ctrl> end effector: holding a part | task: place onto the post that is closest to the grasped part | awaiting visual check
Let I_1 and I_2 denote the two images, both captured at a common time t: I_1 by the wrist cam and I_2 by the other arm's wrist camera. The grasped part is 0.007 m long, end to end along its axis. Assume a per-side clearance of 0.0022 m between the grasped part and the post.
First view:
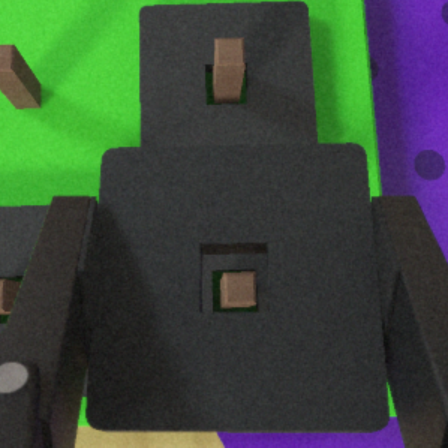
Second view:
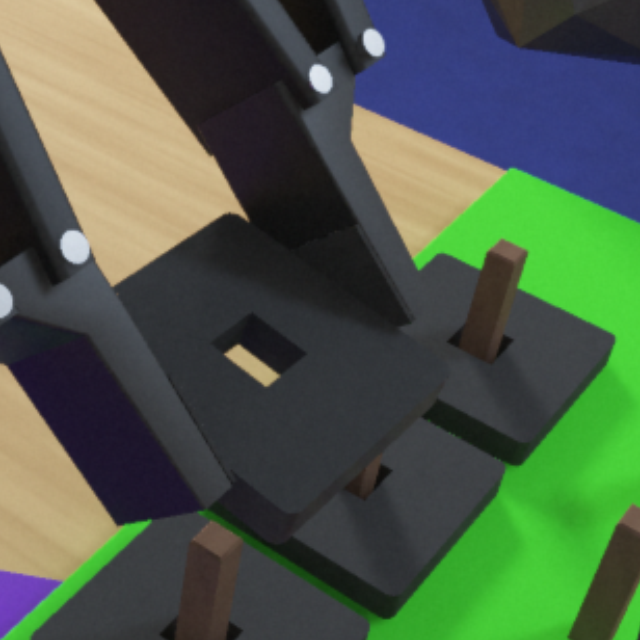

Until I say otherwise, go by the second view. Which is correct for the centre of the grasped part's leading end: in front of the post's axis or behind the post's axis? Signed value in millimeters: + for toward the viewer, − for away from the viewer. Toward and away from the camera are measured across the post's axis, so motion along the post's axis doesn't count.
-2.8

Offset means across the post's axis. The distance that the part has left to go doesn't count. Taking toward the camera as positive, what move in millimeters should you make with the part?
2.8 mm

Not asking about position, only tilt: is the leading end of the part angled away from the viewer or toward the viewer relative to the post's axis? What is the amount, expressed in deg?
1° away

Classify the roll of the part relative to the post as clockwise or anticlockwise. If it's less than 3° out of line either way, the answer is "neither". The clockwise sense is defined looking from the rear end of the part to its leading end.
neither

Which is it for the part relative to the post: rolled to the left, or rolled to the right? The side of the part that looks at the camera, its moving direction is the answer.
left

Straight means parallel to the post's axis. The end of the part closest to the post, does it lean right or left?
It leans left.

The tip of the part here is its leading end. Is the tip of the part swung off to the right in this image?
No.
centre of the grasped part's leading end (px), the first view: [235, 286]
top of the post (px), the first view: [240, 288]
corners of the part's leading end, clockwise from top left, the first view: [108, 162], [360, 157], [384, 433], [93, 432]
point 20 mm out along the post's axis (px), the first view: [245, 283]
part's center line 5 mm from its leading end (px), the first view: [234, 280]
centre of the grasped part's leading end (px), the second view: [244, 380]
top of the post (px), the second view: [216, 539]
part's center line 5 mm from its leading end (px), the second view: [254, 359]
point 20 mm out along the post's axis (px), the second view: [230, 458]
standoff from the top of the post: 34.8 mm
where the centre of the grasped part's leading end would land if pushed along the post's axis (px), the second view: [220, 527]
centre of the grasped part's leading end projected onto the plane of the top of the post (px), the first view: [228, 293]

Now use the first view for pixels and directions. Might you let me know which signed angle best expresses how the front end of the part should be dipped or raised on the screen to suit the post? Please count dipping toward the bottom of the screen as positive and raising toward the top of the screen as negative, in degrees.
-9°

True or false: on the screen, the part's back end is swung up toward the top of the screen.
True

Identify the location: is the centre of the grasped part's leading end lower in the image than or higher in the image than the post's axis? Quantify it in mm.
1.2 mm lower
